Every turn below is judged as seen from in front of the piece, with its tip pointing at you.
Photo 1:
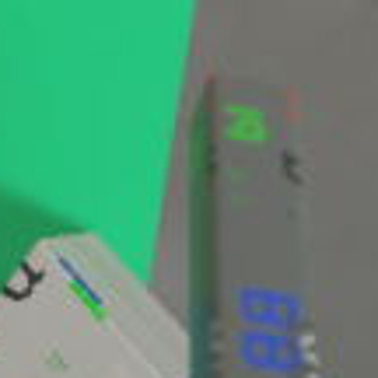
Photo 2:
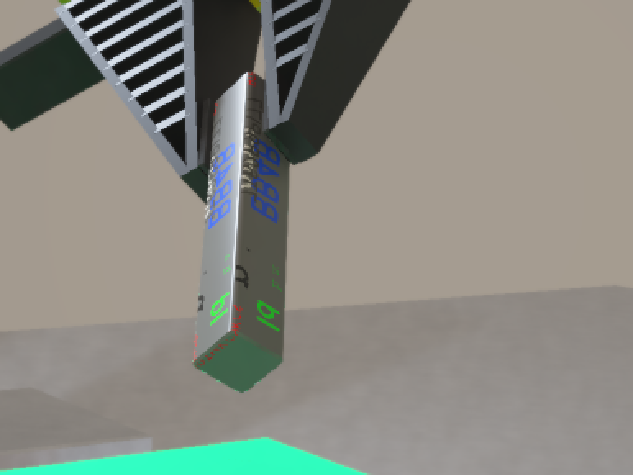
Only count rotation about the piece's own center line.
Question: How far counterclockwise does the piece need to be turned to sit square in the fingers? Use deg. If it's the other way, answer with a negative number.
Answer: -15
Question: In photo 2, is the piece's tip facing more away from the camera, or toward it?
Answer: toward
